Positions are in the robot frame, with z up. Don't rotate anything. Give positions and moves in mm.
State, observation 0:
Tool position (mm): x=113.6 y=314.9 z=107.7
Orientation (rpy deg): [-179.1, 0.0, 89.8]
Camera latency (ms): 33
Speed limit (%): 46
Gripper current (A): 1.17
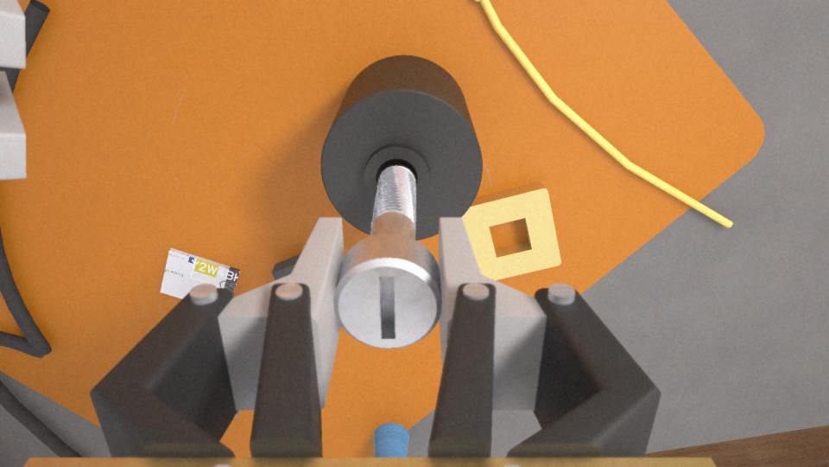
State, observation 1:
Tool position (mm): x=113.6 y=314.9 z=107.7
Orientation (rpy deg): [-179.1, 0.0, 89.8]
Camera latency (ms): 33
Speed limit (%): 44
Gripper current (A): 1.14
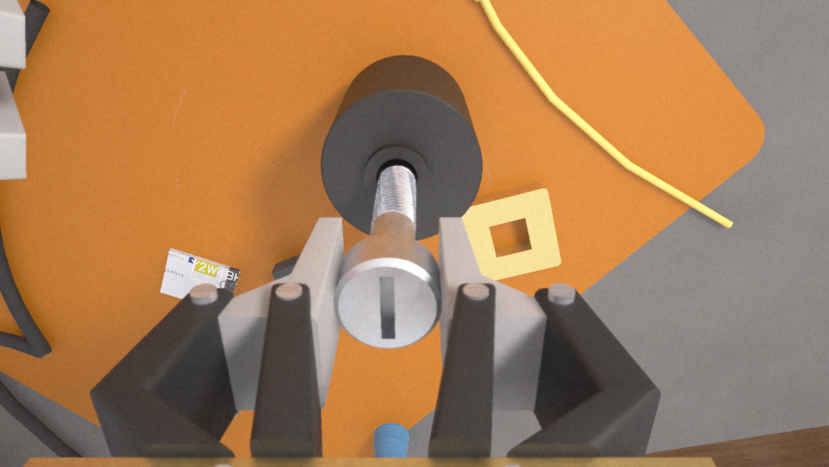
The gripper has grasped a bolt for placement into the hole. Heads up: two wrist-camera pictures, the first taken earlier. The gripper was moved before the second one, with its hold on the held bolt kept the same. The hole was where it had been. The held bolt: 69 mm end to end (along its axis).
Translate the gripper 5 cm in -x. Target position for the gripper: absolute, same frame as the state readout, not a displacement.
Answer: x=63.6 y=314.9 z=107.7
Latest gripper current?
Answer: 1.14 A
